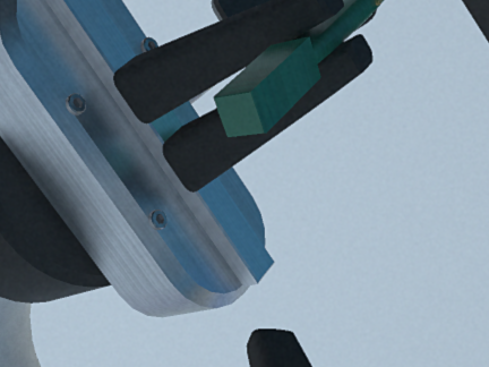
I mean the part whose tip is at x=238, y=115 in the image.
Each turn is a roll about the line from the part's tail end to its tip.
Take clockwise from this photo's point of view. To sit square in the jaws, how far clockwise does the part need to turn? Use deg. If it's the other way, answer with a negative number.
-16

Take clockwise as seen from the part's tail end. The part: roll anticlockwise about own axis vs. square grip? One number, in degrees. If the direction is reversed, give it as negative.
+16
